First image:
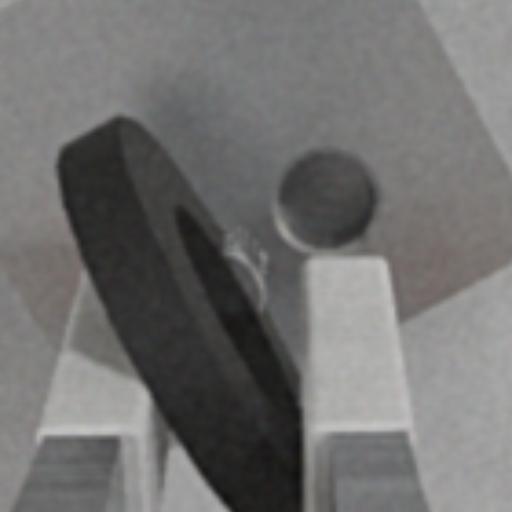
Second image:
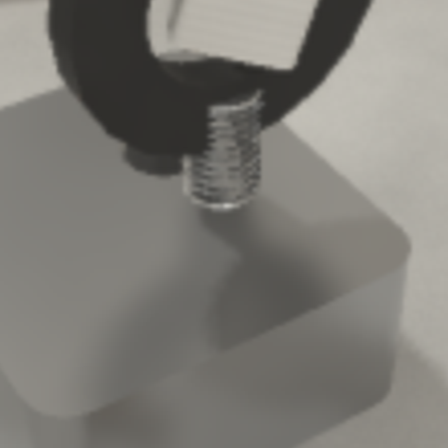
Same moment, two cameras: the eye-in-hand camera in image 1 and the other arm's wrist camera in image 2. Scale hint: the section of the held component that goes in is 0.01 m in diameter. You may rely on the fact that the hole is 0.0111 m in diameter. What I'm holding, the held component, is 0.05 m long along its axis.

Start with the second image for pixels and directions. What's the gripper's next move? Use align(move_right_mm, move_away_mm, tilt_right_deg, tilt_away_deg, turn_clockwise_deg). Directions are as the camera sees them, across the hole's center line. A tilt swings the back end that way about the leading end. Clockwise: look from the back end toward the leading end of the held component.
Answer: align(-7.2, 11.5, 0, 0, 0)
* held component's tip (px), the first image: (222, 266)
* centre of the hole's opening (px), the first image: (327, 202)
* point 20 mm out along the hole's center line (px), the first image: (333, 233)
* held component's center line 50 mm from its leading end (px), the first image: (195, 395)
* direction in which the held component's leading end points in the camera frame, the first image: [-0.03, -0.18, 0.98]
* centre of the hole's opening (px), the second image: (165, 146)
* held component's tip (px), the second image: (220, 186)
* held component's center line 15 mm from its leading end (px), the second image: (221, 90)
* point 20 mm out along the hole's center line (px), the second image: (163, 21)
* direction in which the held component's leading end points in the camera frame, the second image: [-0.03, 0.83, 0.55]
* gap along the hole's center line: 3 mm
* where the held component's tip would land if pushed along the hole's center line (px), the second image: (220, 201)
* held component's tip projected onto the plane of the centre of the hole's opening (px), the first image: (223, 261)
